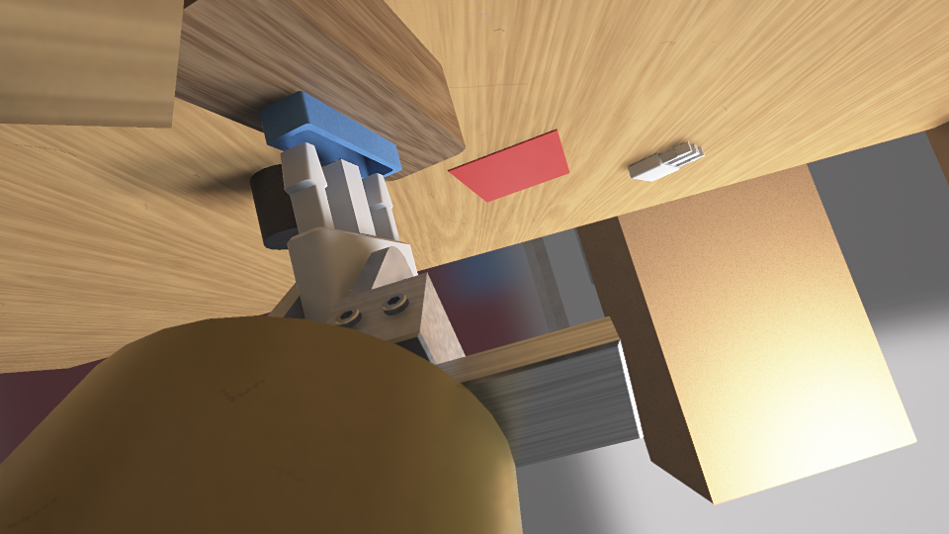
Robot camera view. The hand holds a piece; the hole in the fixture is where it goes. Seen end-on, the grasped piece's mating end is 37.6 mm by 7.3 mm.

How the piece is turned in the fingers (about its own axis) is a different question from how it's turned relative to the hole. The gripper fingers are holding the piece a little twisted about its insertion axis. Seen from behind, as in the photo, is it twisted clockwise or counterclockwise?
Counterclockwise
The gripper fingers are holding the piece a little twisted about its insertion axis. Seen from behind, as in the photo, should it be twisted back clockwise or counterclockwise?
Clockwise
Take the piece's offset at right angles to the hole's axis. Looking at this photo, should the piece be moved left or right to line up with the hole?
It should be moved right.
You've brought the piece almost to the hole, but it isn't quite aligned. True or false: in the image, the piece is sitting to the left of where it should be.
True
